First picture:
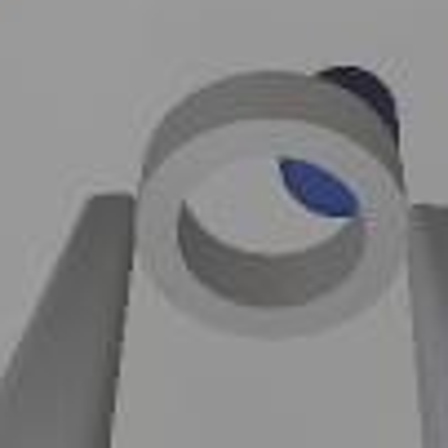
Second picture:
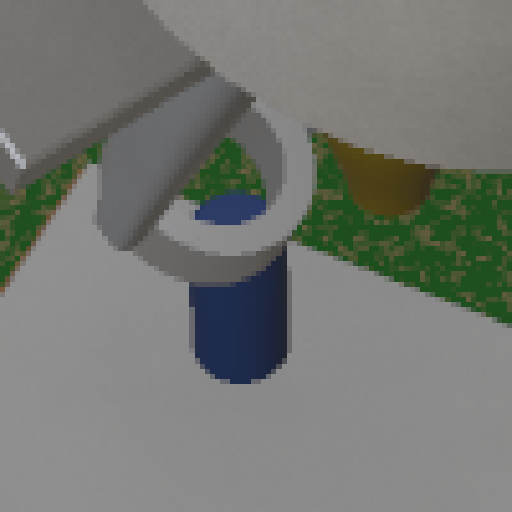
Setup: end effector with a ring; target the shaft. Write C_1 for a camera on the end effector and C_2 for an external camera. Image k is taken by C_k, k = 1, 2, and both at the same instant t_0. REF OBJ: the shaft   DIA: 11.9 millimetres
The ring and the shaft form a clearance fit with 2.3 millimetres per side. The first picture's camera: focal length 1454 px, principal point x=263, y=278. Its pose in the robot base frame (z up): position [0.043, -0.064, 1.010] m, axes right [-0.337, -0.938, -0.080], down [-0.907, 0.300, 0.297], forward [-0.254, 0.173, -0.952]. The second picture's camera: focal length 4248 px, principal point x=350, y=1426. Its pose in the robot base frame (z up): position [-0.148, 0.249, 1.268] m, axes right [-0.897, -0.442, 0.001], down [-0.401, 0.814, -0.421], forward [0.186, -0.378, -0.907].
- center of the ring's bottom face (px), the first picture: x=272, y=182
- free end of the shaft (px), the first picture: x=338, y=161
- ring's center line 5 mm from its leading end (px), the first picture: x=271, y=215
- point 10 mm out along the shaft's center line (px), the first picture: x=335, y=185
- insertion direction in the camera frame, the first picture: [0.08, -0.30, 0.95]
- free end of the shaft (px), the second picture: x=236, y=226
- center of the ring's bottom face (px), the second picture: x=197, y=190
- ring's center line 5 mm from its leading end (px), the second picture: x=209, y=170
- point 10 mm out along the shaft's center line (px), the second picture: x=234, y=167
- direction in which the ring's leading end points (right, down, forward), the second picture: [-0.30, 0.19, 0.94]
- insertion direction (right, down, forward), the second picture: [0.00, 0.42, 0.91]
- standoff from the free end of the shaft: 10.5 mm
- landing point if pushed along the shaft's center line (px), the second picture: x=200, y=251
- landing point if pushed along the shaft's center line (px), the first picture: x=280, y=157
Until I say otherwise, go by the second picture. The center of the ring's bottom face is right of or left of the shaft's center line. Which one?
left
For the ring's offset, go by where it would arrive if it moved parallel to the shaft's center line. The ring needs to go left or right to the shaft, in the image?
Right
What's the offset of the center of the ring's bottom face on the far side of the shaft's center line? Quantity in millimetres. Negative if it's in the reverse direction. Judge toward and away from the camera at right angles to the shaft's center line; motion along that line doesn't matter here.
-3.6
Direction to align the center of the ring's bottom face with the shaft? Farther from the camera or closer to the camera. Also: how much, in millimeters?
3.6 mm farther
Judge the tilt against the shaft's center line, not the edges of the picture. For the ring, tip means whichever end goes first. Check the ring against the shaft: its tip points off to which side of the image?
Left
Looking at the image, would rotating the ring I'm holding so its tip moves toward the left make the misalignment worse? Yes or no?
Yes
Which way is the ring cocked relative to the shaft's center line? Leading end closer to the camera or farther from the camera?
farther
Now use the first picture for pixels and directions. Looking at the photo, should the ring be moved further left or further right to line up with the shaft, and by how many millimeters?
Further right, 5.7 mm
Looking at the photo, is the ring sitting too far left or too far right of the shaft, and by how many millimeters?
Too far left, 5.7 mm
